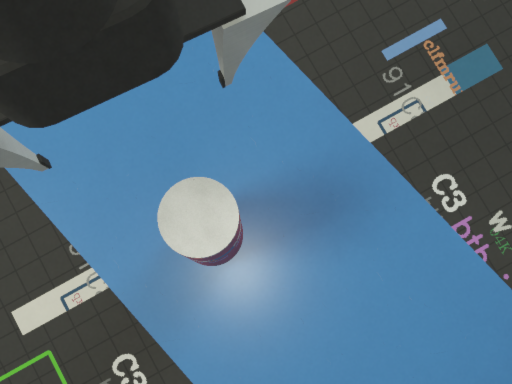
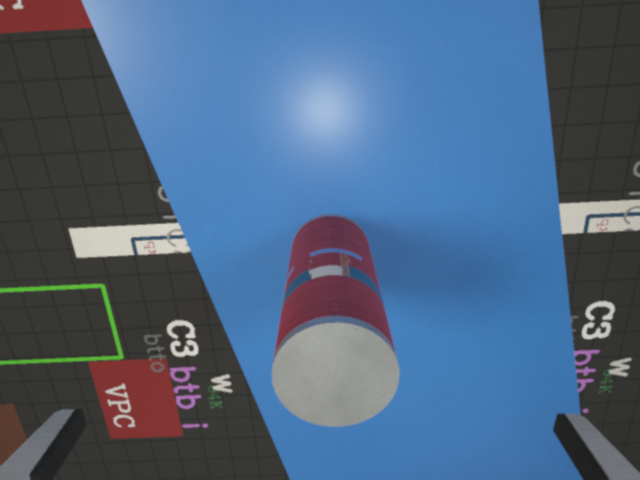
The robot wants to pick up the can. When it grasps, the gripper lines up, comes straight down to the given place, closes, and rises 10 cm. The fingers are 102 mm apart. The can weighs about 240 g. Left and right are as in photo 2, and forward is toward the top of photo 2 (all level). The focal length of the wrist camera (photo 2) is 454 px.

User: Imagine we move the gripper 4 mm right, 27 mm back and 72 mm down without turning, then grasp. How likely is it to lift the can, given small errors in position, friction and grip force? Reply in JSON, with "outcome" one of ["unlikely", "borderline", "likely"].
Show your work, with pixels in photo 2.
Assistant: Open fingertips: [198, 335] and [461, 337]
Their height above the table: 138 mm
Way in: clear.
Between the pads: nothing. They close 4 mm short of it.
Answer: {"outcome": "unlikely"}

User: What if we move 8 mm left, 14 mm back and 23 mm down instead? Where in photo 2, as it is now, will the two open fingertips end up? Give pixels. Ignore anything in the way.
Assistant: [106, 395] and [476, 398]

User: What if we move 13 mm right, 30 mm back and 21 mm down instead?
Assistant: [186, 442] and [543, 446]

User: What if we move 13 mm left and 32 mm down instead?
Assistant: [93, 334] and [454, 337]
